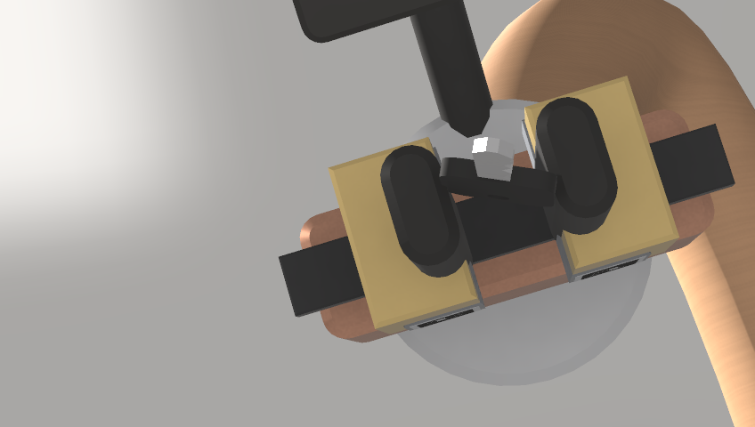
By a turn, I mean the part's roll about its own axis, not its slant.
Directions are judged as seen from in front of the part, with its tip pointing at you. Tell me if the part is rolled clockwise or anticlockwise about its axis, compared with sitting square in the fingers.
clockwise
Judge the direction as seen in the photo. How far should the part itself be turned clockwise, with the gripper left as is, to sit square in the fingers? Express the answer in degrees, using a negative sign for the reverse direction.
-26
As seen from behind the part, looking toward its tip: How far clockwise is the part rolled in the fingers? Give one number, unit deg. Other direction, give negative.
-26
